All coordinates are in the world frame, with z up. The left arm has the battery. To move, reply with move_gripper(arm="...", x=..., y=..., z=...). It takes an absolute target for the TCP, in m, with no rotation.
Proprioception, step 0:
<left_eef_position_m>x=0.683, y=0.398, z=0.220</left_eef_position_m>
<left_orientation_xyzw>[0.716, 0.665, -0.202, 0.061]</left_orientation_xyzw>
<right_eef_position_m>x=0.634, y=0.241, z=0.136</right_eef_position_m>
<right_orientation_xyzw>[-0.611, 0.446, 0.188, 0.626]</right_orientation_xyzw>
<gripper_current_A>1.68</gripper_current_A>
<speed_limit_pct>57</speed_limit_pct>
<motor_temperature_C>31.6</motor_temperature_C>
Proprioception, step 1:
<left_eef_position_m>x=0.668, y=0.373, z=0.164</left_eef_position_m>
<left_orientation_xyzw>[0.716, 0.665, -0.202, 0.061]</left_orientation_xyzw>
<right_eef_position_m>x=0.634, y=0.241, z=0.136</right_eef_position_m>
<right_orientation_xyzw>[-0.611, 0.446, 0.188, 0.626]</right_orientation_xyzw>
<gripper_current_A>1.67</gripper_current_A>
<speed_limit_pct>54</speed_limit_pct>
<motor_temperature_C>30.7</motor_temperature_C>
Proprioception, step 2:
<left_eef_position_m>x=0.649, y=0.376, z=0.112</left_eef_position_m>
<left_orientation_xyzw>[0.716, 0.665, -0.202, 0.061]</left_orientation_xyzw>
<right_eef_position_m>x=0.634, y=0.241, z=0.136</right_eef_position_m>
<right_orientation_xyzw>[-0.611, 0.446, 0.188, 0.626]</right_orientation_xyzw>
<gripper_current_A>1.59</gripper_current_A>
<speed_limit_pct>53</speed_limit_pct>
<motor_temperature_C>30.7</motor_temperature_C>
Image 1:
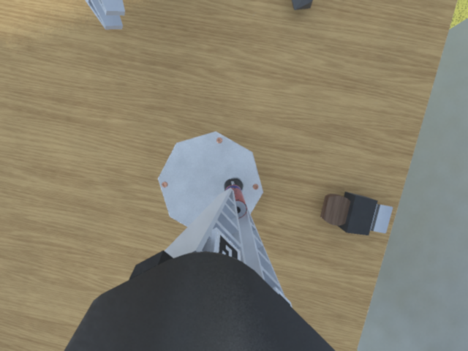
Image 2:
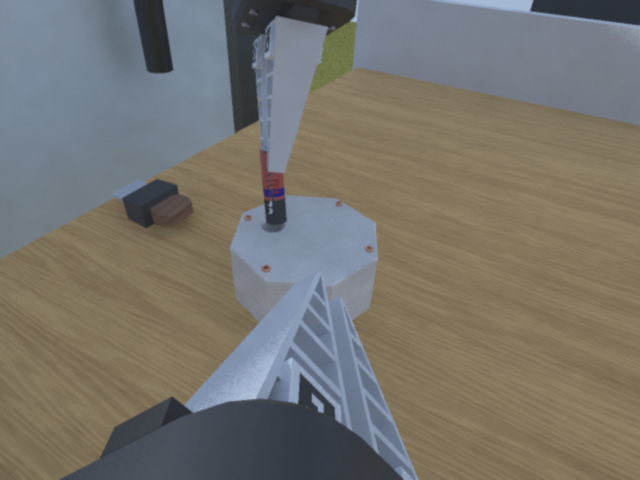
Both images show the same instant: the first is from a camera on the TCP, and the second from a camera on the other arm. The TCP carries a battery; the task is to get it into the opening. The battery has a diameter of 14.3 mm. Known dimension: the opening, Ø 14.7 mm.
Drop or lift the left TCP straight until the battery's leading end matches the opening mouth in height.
move_gripper(arm="left", x=0.649, y=0.376, z=0.107)

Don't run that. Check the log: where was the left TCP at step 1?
x=0.668, y=0.373, z=0.164

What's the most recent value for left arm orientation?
[0.716, 0.665, -0.202, 0.061]

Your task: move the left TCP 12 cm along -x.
move_gripper(arm="left", x=0.529, y=0.376, z=0.112)
